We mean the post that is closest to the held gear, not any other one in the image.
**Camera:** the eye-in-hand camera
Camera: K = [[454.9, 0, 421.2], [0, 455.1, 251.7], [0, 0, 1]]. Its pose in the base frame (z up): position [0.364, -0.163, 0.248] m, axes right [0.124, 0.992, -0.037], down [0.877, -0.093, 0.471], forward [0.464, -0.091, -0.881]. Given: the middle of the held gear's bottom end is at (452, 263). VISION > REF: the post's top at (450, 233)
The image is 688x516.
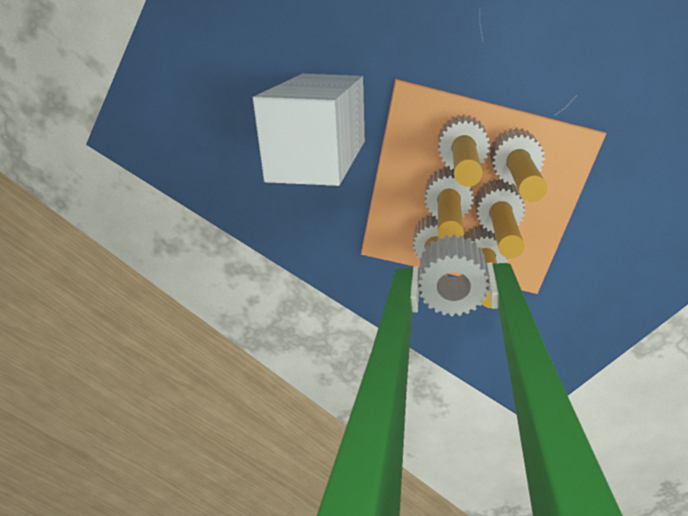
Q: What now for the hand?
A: It's lined up and straight, so slide it straight on.

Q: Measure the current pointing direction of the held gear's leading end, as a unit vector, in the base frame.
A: [0.00, 0.00, -1.00]

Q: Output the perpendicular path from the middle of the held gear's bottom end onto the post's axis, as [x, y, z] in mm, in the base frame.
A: [0.0, -0.2, 0.0]
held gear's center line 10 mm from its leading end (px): (453, 276)
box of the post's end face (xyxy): [437, 221, 463, 244]
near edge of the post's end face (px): (450, 221)
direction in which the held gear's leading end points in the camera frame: [0.03, -0.47, 0.88]
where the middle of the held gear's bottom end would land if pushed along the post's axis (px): (451, 233)
